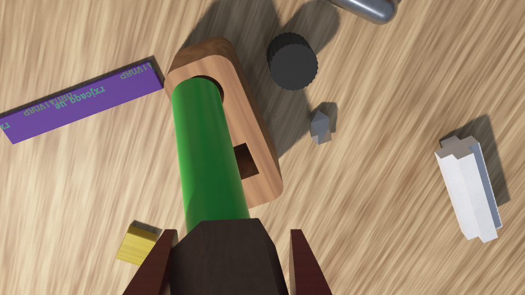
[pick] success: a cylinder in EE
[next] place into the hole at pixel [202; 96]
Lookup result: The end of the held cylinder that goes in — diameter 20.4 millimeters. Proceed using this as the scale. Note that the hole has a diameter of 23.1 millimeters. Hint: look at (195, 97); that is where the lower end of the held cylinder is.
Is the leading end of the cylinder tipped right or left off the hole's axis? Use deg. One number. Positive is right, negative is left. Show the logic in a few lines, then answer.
Leading end at (195, 97)
50 mm back along its center line: (211, 185)
If it were straight, that would be at (184, 153)
The difference has a component of 32.6 px right
At about 3.04 px/mm, that's 32.6 / 3.04 = 10.7 mm
Its back end leans asin(10.7 / 50) = 12° that way, so its leading end points left
Answer: -12
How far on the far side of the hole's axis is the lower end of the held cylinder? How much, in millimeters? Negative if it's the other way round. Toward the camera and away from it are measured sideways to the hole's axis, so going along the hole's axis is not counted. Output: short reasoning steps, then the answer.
Leading end at (195, 97), hole at (202, 96)
Gap along the axis ≈ 45.9 mm
Pushed straight in, it lands at (202, 65)
Its miss has a component of 29.4 px towards the camera
Scale that way ≈ 1.82 px/mm
Offset = 29.4 / 1.82 = 16.2 mm
Answer: -16.2
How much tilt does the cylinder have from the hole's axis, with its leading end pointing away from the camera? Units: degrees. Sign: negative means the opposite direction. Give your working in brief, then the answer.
Leading end at (195, 97)
50 mm back along its center line: (211, 185)
If it were straight, that would be at (184, 153)
The difference has a component of 30.6 px away from the camera
At about 2.61 px/mm, that's 30.6 / 2.61 = 11.7 mm
Its back end leans asin(11.7 / 50) = 14° that way, so its leading end points towards the camera
Answer: -14
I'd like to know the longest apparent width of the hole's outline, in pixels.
44
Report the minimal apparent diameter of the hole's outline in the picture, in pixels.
40
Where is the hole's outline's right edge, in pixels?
(223, 100)
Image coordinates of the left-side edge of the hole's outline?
(180, 91)
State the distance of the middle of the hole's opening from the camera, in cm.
23.7 cm
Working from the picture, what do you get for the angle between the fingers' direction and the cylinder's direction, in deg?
19
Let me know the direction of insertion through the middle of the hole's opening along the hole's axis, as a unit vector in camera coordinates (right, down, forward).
[-0.06, -0.46, 0.89]
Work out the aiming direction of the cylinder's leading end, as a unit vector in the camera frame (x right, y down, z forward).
[-0.21, -0.68, 0.70]
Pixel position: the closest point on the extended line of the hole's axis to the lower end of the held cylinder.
(196, 133)
